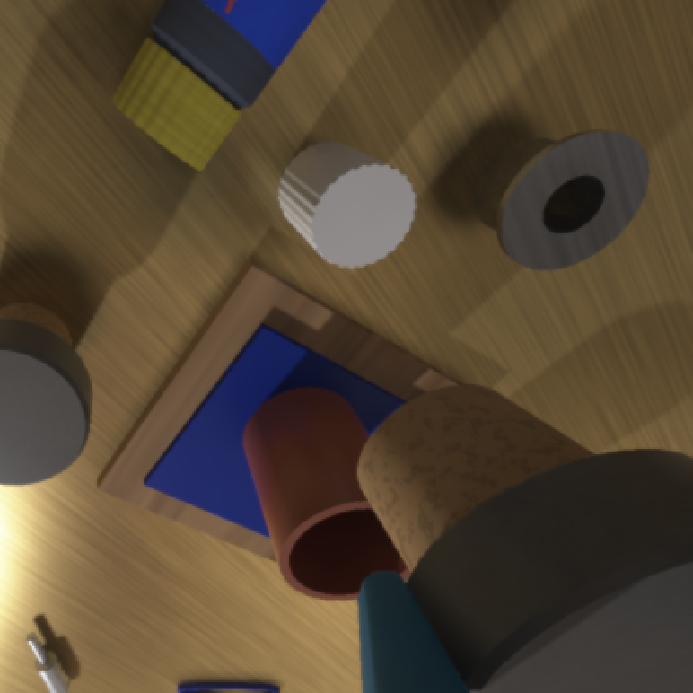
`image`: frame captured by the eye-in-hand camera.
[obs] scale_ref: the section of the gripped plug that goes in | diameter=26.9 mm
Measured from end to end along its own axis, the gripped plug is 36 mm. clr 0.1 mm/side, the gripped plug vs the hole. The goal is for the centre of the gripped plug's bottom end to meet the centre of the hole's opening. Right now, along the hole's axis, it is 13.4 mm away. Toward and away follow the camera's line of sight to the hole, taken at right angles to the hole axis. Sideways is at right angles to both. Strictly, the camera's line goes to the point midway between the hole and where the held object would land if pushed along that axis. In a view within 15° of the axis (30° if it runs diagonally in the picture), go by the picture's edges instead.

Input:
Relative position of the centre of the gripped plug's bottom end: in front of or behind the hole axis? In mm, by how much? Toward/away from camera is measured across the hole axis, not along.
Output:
32.6 mm in front

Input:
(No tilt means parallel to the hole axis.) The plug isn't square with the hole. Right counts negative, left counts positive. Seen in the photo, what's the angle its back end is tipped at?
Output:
-5.9°

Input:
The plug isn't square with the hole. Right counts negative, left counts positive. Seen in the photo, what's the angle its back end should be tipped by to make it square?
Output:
5.9°

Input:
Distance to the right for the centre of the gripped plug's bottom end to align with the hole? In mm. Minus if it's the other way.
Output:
-20.8

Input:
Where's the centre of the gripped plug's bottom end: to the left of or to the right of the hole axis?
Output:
Right

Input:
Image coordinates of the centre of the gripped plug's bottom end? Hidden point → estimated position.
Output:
[434, 451]

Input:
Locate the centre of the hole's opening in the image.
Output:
[352, 554]

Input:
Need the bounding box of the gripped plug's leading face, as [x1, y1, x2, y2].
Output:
[357, 384, 512, 509]

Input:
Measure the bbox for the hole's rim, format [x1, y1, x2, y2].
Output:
[288, 508, 418, 594]

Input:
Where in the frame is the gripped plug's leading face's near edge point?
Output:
[412, 399]

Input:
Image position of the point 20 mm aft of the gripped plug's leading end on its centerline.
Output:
[527, 548]

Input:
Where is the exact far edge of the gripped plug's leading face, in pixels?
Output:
[453, 496]

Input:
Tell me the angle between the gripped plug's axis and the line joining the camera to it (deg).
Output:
51.4

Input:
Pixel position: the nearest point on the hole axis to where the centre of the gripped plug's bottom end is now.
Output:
[376, 607]

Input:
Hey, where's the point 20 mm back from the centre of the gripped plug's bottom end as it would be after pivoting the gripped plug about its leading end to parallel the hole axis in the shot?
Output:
[508, 549]

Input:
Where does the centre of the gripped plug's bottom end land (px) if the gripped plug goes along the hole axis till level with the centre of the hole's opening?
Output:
[398, 404]
